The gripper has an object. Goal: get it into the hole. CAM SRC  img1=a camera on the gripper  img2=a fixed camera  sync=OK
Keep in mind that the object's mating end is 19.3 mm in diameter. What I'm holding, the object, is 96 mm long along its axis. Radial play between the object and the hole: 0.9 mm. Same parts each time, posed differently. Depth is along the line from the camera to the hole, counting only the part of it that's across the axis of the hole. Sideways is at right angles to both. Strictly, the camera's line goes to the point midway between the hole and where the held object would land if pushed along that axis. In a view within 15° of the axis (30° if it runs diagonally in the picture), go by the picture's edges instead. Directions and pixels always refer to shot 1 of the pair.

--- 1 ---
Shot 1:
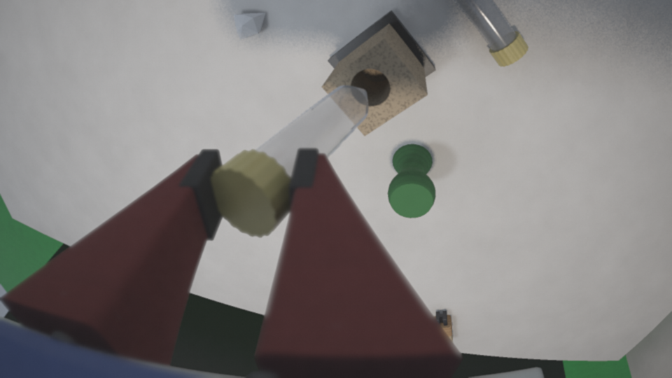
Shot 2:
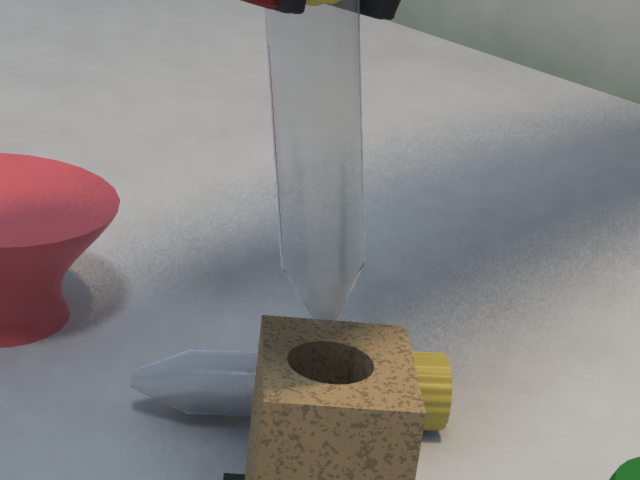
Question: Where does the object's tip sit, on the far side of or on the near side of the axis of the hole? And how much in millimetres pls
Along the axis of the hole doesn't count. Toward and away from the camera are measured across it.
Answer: Near side, 0.2 mm
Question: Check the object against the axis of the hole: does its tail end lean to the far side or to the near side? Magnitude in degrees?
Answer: Far side, 3.9°
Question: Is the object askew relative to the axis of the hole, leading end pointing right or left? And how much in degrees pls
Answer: Right, 13.3°
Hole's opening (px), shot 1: (370, 87)
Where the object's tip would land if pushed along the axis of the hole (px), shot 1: (364, 85)
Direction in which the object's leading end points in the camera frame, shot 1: [0.42, -0.54, 0.73]

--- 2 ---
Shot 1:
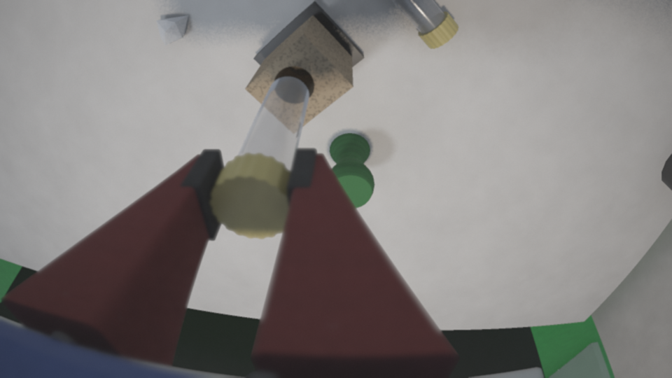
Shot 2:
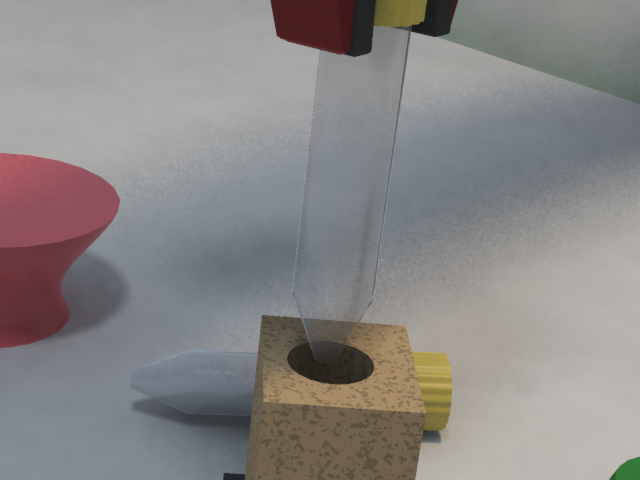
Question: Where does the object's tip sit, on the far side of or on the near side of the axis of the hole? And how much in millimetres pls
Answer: Near side, 1.7 mm
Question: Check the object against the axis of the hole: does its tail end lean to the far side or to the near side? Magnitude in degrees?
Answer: 0.0°
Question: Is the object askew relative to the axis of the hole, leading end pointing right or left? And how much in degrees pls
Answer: 0.0°
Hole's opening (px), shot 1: (294, 85)
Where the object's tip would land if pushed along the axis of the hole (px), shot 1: (293, 82)
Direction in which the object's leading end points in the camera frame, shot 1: [0.03, -0.63, 0.78]

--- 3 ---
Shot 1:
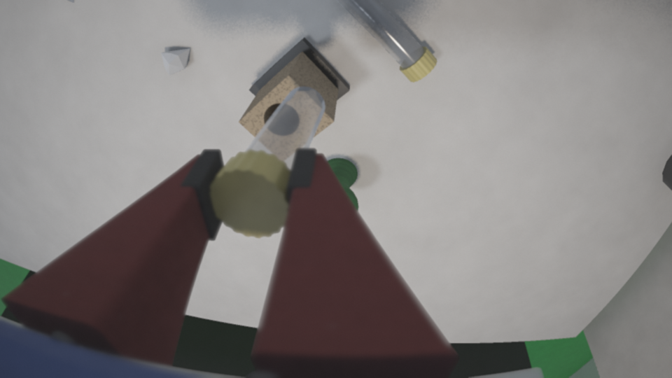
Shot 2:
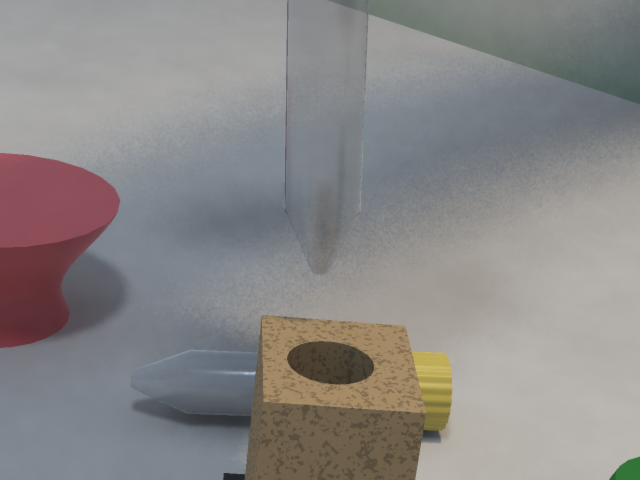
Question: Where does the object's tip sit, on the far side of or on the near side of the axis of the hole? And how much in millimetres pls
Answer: Near side, 26.1 mm
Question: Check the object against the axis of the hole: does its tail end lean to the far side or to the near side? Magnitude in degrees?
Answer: Near side, 1.0°
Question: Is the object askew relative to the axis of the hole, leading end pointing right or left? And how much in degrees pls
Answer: Right, 5.2°
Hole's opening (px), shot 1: (281, 119)
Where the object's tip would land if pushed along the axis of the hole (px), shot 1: (314, 86)
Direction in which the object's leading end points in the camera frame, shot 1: [0.13, -0.55, 0.82]
